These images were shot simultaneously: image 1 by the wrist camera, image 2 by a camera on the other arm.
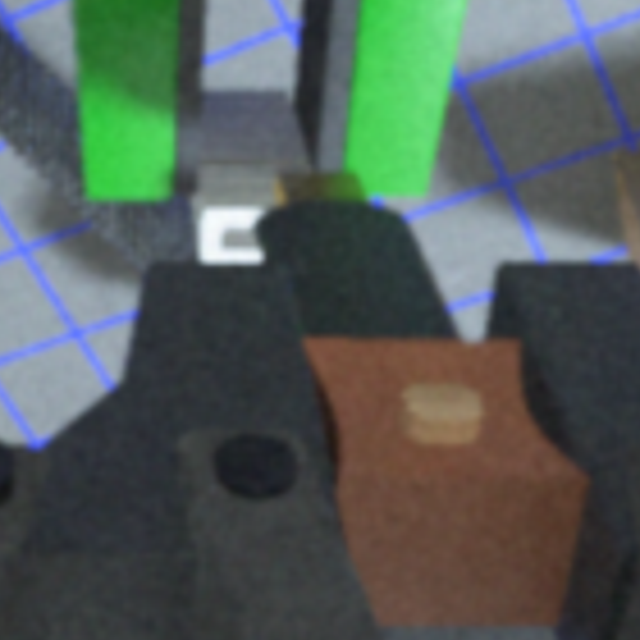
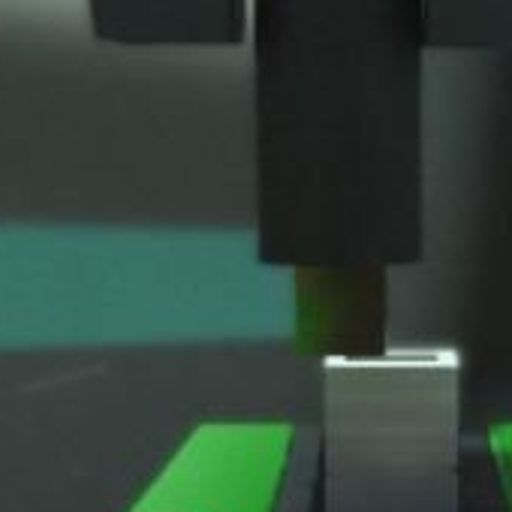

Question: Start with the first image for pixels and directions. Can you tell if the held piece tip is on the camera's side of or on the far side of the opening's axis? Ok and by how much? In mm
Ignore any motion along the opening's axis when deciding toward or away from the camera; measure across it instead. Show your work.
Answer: The first image: tip at (315, 181), opening at (262, 238)
The second image: tip at (341, 353), opening at (391, 358)
Let g be the gap along the axis, d the offset away from the first image's camera, and s the offset to the right in the first image
s ≈ 5.7 mm
In the first image it looks -3.7 mm out along the axis: 0.56 g + 0.83 d - 0.03 s = -3.7
In the second image it looks 0.4 mm out along the axis: 0.98 g + 0.19 d - 0.06 s = 0.4
Solving: g = 1.8 mm, d = -5.5 mm
Answer: 5.5 mm to the camera's side
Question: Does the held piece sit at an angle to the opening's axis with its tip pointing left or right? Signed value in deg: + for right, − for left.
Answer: -1
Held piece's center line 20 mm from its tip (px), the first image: (363, 312)
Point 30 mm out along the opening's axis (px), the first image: (317, 473)
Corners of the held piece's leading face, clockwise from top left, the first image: (275, 170), (356, 171), (354, 193), (273, 192)
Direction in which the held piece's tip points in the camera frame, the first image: [-0.02, -0.42, 0.91]
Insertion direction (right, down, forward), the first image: [-0.01, -0.46, 0.89]
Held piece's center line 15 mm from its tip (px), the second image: (339, 161)
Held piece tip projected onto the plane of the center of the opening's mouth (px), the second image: (341, 376)
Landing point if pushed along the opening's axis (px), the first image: (311, 171)
